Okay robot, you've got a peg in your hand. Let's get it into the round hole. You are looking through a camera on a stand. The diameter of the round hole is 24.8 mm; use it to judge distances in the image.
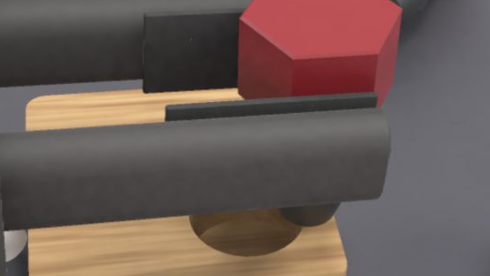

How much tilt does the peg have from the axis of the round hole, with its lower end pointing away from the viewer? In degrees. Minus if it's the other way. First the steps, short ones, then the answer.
Lower end at [307, 206]
50 mm back along its center line: [321, 16]
If it were straight, that would be at [321, 16]
The difference has a component of 0.0 px toward the viewer
At about 3.02 px/mm, that's 0.0 / 3.02 = 0.0 mm
Its top leans asin(0.0 / 50) = 0° that way
So: 0
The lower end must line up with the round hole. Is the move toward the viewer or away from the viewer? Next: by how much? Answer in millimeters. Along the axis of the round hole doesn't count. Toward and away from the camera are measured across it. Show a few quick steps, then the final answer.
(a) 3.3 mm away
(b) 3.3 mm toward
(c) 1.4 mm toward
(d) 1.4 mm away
Lower end at [307, 206], round hole at [247, 214]
Gap along the axis ≈ 0.1 mm
Pushed straight in, it lands at [307, 207]
Its miss has a component of 10.6 px away from the viewer
Scale that way ≈ 3.22 px/mm
Offset = 10.6 / 3.22 = 3.3 mm
So: b
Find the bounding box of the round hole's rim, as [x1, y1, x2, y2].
[189, 175, 304, 256]
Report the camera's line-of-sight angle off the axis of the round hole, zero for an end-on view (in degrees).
46 degrees
